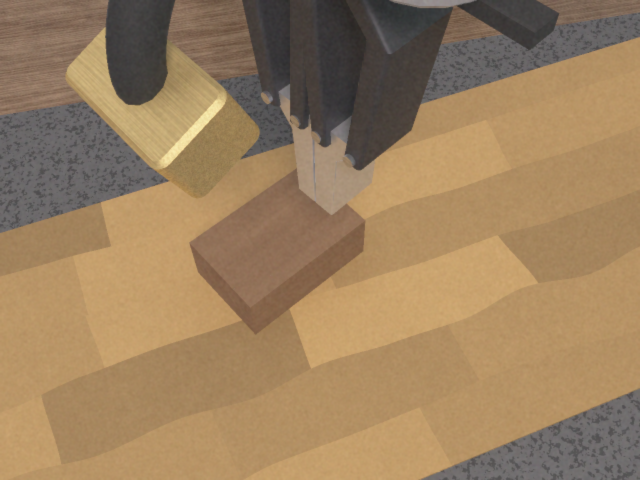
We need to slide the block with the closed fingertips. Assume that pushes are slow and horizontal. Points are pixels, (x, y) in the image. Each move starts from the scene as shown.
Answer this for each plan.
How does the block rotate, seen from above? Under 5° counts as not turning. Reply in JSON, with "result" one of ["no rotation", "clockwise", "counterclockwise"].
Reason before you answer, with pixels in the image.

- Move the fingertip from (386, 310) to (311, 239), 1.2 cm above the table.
Center of mass: (279, 247)
Looking along the push, its line passes 1.8 cm right of the center of mass.
Pushing on the right turns it counterclockwise.
Answer: {"result": "counterclockwise"}

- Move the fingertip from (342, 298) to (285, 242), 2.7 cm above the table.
Center of mass: (279, 247)
The line of the push goes through the center of mass.
That leaves almost no lever to turn it.
Answer: {"result": "no rotation"}
